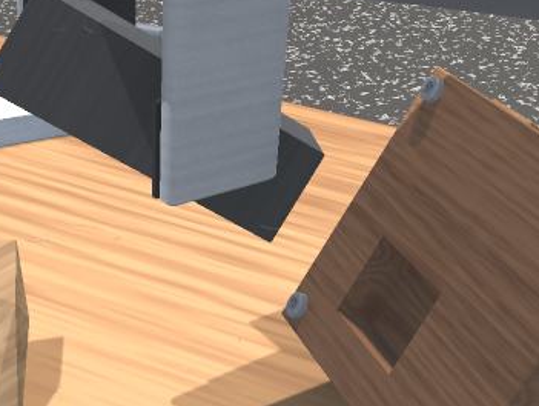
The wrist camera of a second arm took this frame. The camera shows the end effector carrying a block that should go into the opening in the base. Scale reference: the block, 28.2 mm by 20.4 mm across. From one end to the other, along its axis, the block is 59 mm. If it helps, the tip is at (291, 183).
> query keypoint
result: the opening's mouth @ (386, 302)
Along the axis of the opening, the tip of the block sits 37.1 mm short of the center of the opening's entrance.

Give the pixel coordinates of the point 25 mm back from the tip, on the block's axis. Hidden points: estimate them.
(182, 121)
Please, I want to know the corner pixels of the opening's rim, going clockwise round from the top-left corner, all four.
(383, 235), (441, 293), (389, 374), (336, 310)
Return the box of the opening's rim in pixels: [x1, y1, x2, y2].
[336, 235, 441, 374]
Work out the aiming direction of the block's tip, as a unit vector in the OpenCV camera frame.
[0.81, 0.48, 0.34]
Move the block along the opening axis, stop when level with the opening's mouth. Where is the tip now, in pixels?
(420, 245)
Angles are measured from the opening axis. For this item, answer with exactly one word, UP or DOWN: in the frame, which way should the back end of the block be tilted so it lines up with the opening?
DOWN
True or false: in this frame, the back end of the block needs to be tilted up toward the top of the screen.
False
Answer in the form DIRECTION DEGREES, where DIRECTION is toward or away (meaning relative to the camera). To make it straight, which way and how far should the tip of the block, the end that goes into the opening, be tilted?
away 19
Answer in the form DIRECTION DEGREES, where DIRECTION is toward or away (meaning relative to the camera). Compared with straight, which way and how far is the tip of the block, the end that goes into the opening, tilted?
toward 19
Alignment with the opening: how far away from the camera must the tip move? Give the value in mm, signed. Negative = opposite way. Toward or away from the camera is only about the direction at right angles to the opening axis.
+3
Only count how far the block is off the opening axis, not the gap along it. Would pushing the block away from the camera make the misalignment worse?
No
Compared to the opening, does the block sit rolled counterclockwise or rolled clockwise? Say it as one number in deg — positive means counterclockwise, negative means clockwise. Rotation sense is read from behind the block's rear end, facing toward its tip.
+1
